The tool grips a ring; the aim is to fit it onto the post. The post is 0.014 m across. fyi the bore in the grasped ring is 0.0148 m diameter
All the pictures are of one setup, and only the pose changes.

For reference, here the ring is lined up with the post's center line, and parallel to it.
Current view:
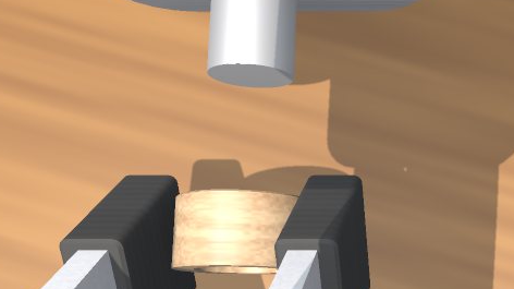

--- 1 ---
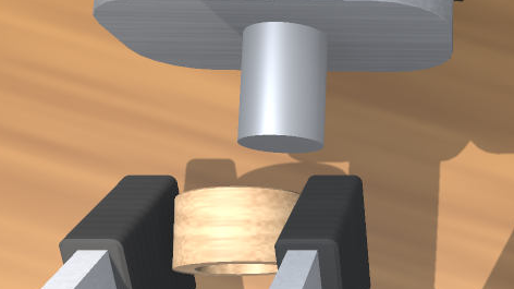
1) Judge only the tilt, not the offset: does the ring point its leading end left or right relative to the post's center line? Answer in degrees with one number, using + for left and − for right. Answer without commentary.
2
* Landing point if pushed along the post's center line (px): (246, 143)

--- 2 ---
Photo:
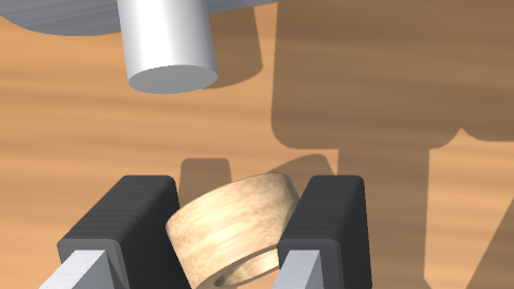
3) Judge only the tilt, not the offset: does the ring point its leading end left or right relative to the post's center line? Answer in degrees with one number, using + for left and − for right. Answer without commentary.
15
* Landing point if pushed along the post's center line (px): (209, 76)

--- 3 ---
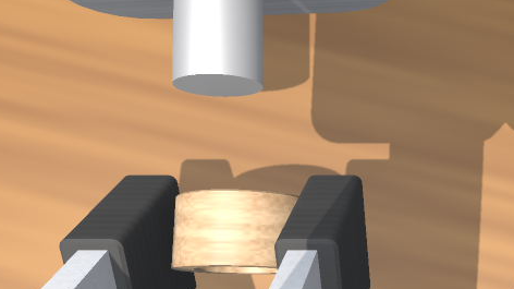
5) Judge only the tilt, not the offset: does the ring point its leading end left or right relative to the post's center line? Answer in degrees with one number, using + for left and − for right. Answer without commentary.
-2
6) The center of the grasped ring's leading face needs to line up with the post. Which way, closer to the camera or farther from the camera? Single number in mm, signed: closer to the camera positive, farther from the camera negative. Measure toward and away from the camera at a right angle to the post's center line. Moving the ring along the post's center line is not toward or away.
3
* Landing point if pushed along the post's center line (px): (245, 91)

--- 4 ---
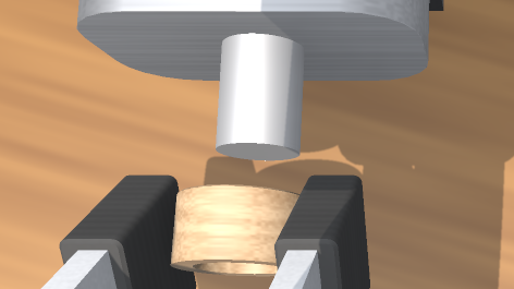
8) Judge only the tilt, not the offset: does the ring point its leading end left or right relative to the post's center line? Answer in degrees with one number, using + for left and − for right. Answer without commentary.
-1
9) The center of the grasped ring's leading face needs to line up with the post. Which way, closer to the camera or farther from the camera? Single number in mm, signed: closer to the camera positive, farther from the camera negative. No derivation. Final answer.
-5
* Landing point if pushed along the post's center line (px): (248, 145)

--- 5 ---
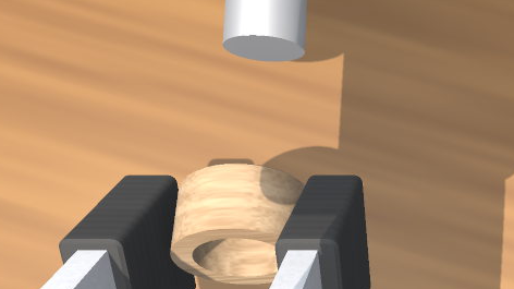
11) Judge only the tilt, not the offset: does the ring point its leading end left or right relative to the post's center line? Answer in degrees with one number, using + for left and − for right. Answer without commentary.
-2
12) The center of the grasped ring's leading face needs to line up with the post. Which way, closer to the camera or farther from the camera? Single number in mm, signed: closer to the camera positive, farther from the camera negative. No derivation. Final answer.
-4
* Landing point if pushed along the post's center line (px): (254, 41)

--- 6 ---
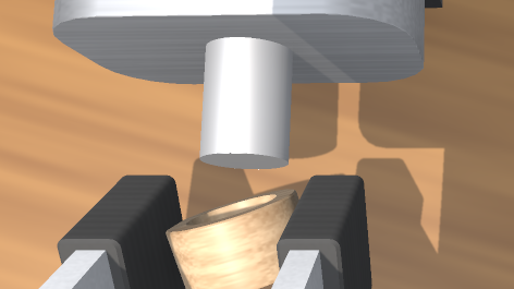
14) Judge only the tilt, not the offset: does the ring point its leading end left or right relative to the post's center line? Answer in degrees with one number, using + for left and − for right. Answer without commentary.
21
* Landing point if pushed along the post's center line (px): (234, 161)

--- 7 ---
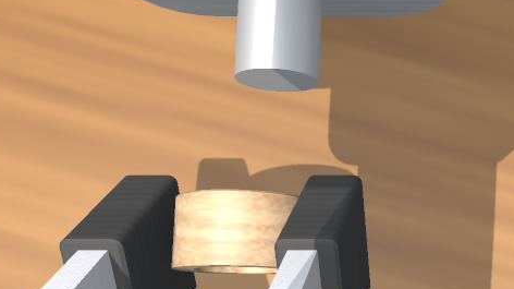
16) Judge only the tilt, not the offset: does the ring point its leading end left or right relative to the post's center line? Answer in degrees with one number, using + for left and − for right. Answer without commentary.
0
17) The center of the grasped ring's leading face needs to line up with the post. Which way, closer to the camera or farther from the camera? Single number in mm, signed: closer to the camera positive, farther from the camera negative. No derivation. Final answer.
-1
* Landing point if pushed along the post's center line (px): (250, 76)
